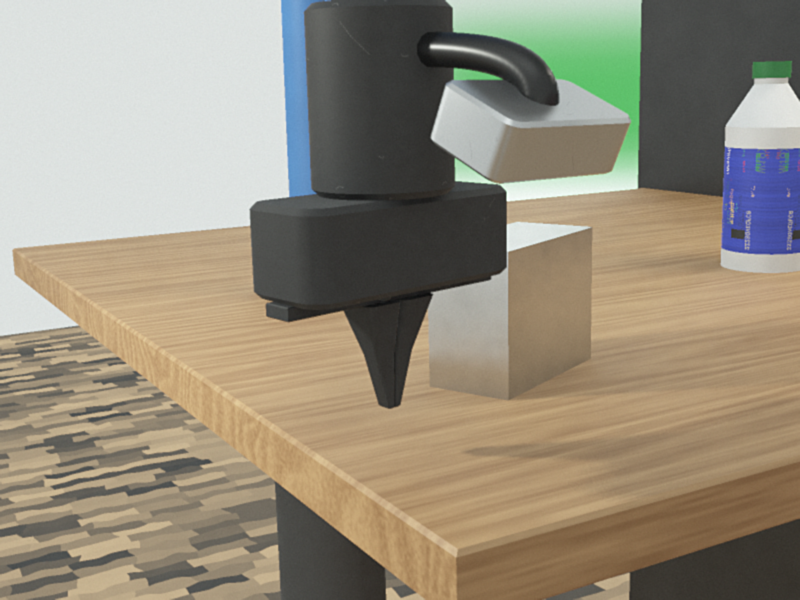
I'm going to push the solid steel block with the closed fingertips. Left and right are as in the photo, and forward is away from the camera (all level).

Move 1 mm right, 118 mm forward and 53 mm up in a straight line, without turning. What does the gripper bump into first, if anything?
Nothing
